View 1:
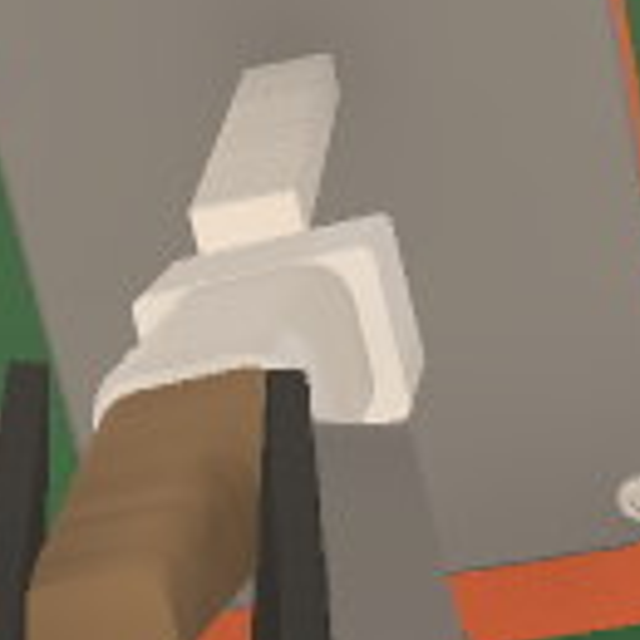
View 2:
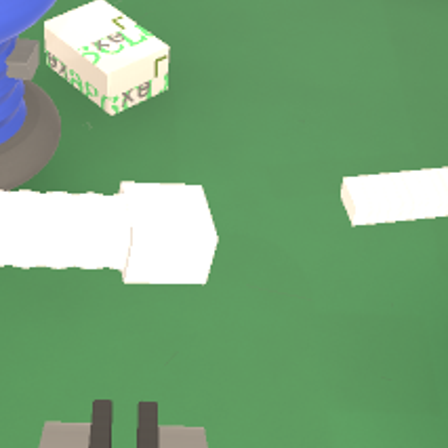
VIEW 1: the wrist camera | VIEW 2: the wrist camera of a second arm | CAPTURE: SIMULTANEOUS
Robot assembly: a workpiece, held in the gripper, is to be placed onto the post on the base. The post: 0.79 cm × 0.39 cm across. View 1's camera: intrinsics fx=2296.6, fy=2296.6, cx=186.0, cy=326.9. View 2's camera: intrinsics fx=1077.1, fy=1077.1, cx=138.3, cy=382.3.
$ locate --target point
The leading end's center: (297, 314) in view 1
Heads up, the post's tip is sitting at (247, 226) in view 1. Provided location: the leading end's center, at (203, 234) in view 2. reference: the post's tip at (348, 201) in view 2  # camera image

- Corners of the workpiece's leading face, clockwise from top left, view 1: (169, 261), (389, 210), (427, 367), (209, 415)
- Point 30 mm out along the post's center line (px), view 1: (201, 377)
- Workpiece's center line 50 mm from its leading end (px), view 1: (158, 536)
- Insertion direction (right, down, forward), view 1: [0.12, -0.35, 0.93]
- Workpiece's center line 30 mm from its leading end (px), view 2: (20, 228)
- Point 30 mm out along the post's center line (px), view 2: (174, 219)
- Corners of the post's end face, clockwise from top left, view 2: (343, 177), (356, 208), (352, 225), (340, 195)
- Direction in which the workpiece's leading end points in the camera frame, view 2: [0.98, 0.00, 0.22]
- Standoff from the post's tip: 26 mm
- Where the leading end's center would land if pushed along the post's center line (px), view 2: (359, 218)
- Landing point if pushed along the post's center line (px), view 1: (324, 190)
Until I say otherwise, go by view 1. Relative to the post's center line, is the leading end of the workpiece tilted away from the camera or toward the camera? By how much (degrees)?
Away, 9°
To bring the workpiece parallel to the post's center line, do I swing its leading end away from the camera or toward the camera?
Toward
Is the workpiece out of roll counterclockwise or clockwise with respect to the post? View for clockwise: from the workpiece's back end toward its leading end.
Counterclockwise
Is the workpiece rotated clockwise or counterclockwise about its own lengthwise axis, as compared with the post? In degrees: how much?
Counterclockwise, 2°
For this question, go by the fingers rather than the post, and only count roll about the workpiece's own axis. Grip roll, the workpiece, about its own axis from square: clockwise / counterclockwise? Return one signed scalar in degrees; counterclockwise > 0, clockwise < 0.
17
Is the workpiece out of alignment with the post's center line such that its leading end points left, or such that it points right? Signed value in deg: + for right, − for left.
5
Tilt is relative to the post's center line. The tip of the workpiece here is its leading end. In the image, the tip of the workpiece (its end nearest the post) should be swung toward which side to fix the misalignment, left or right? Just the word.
left
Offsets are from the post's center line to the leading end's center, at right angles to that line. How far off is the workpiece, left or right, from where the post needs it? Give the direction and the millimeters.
5 mm right
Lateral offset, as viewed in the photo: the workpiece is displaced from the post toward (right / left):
Right
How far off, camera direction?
4 mm too close to the camera.
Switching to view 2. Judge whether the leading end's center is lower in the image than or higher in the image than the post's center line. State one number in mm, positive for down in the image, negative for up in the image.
3
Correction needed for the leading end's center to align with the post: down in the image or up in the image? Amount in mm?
Up, 3 mm
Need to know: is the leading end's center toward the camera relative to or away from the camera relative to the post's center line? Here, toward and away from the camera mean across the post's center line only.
Toward
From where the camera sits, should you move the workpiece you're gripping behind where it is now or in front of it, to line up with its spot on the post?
Behind
